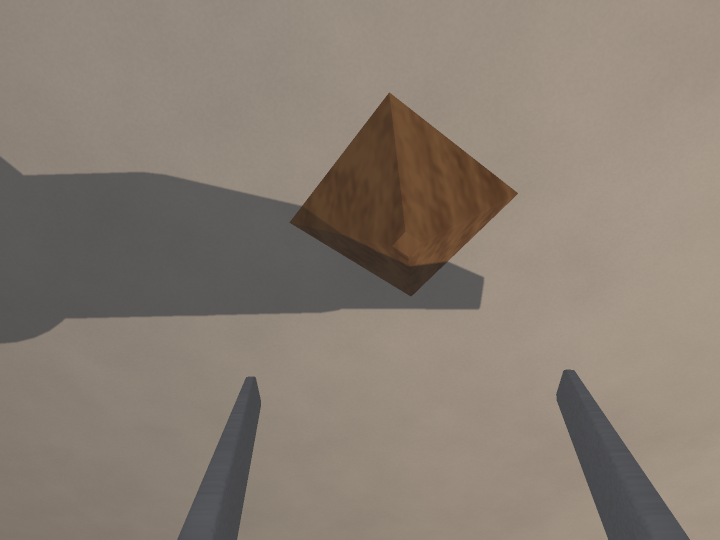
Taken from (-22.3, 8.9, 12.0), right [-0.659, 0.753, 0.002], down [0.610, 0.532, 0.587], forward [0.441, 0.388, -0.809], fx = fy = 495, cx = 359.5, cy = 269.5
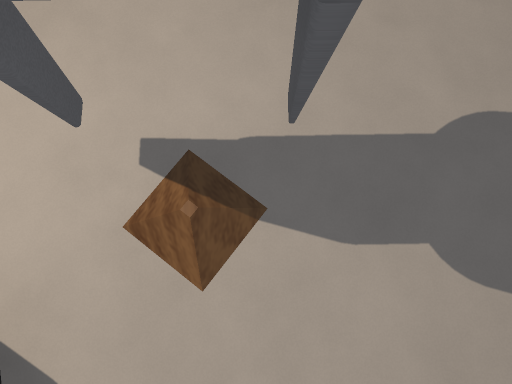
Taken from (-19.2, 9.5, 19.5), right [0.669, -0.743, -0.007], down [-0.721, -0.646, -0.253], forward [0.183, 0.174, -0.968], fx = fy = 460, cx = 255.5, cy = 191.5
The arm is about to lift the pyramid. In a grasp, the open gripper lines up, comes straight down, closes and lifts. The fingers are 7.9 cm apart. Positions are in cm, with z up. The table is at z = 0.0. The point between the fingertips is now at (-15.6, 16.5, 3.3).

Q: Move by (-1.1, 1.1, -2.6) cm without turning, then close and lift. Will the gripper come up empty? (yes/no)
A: yes

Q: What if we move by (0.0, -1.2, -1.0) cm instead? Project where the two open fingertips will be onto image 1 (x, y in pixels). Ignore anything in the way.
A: (227, 340) and (520, 334)
